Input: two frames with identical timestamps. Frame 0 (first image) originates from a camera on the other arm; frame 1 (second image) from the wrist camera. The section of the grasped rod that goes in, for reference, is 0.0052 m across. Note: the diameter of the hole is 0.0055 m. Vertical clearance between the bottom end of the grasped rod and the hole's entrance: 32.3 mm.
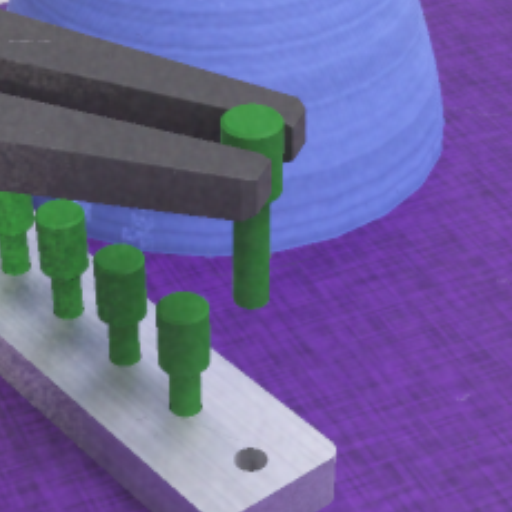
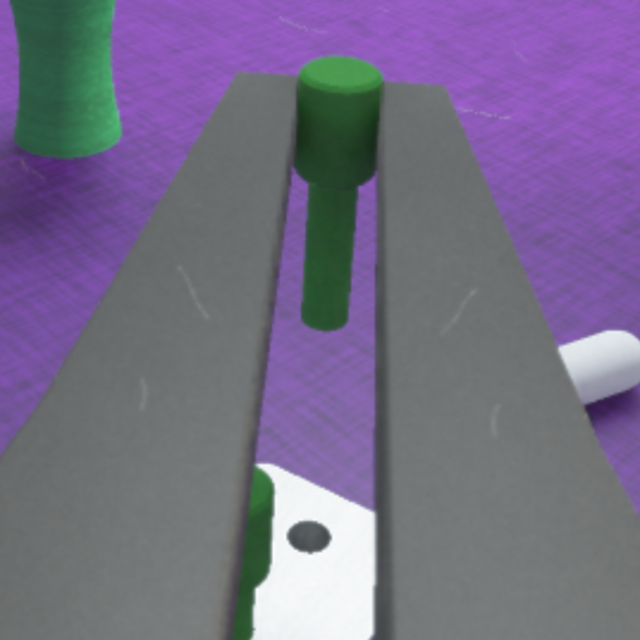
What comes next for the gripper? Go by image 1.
It's lined up and straight, so push it straight in.
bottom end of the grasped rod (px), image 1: (251, 297)
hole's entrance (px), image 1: (250, 459)
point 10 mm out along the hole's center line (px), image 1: (251, 412)
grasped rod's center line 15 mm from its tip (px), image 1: (251, 211)
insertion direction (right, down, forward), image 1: [0.01, 0.73, 0.68]
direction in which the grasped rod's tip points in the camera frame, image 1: [0.01, 0.73, 0.68]
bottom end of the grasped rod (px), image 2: (324, 317)
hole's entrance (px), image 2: (309, 536)
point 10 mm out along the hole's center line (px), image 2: (313, 473)
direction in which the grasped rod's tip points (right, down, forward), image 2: [-0.05, 0.90, 0.43]
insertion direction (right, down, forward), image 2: [-0.05, 0.90, 0.43]
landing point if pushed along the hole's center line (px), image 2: (309, 536)
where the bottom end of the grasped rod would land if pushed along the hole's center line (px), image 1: (250, 459)
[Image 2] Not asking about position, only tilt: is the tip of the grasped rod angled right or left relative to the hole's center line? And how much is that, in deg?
0°
